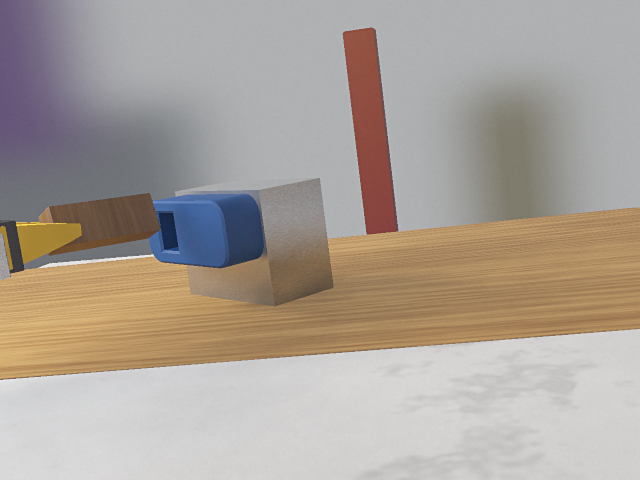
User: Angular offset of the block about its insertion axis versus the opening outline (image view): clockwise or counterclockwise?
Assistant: counterclockwise

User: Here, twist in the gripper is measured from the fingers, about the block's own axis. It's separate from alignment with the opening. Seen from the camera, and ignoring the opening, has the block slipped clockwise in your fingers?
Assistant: No

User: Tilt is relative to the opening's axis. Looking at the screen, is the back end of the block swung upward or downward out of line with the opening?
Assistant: upward

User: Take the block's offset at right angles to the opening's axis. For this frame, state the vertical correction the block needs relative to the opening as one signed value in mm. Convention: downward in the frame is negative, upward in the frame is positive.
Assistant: -11.6 mm

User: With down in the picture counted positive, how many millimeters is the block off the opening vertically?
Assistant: -11.6 mm

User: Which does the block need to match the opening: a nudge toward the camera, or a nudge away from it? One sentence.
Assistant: It needs a nudge away from the camera.

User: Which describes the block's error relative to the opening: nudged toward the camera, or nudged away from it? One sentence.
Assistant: It's nudged toward the camera.

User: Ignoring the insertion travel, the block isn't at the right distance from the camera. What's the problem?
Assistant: It's too close to the camera.
